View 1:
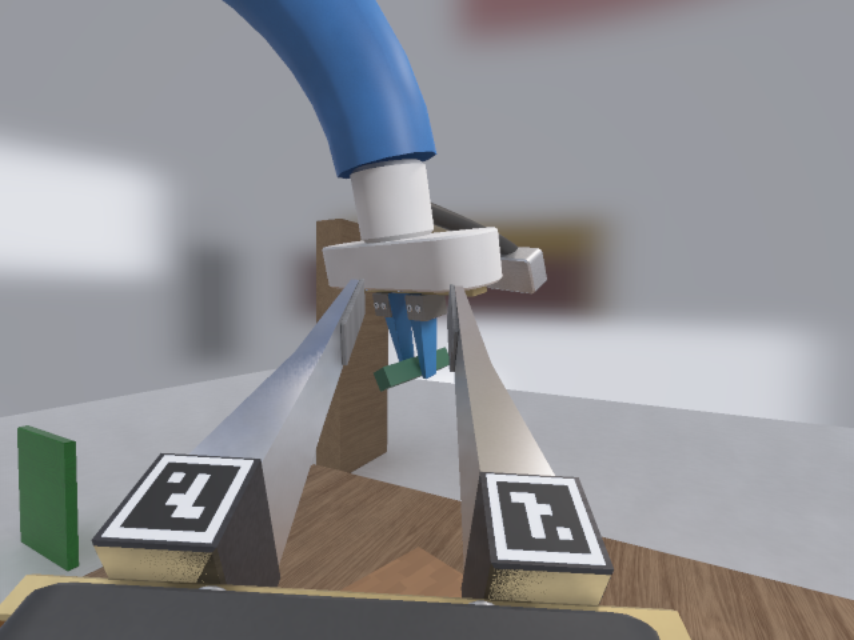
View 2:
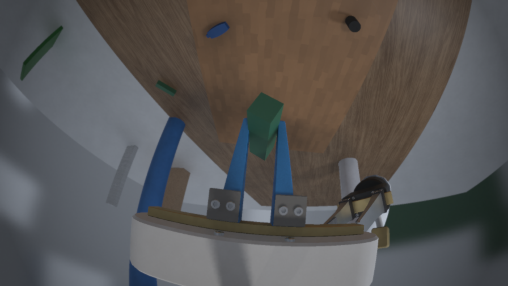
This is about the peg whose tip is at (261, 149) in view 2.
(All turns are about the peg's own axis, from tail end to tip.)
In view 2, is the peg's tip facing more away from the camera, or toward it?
away
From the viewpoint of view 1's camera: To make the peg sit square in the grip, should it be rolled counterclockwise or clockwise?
clockwise
